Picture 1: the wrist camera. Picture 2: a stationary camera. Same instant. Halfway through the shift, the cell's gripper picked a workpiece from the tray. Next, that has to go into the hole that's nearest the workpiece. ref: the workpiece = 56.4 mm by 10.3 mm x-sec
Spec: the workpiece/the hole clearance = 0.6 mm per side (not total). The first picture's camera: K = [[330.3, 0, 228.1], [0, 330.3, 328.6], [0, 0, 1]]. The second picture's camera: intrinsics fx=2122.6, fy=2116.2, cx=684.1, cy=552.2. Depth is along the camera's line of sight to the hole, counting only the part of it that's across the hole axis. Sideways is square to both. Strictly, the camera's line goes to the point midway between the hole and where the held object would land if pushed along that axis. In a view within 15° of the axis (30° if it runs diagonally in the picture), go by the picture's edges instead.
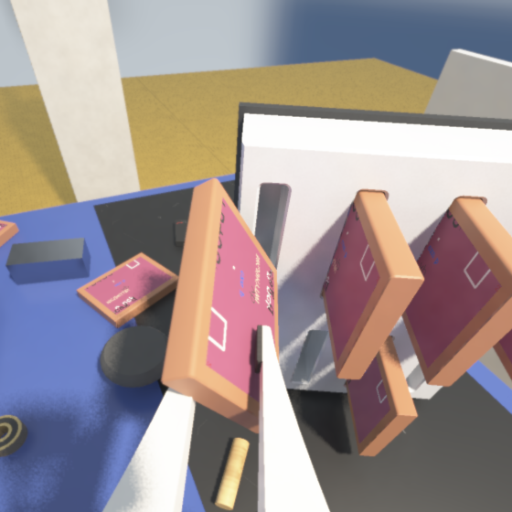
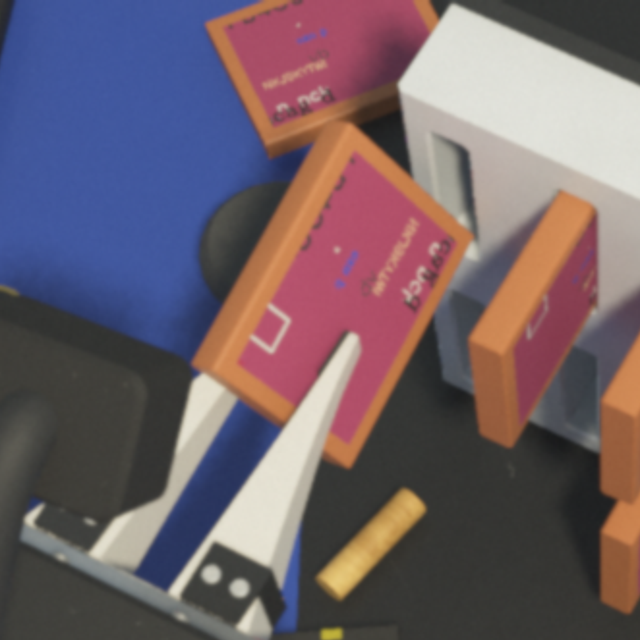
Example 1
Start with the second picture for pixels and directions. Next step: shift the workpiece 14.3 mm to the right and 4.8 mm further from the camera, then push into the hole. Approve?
Not yet. Tilt the workpiece's rear end 4° to the left and 9° nearer to the camera, pivoting on its leading end. Turn it 31° clockwise, as seen from its rear end. Then make that move, and push it straight in.
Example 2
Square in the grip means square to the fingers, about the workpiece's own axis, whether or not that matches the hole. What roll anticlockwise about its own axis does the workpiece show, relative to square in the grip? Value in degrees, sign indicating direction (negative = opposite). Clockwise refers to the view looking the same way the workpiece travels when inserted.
31
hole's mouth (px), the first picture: x=265, y=247
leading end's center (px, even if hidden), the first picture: x=240, y=235
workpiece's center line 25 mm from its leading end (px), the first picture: x=238, y=282
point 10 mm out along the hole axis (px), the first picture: x=266, y=261
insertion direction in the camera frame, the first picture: [0.06, -0.76, 0.64]
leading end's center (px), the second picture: x=403, y=179
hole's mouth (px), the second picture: x=454, y=198
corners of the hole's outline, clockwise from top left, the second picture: x=428, y=131, x=466, y=148, x=478, y=260, x=443, y=244
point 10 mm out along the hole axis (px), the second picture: x=436, y=226
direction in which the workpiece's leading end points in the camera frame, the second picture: [0.44, -0.88, 0.19]
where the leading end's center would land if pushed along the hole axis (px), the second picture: x=414, y=162
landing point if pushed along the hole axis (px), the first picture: x=241, y=227
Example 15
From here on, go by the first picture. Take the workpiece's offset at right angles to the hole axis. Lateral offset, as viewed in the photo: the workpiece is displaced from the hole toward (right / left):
Left
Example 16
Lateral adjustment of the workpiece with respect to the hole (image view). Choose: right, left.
Right
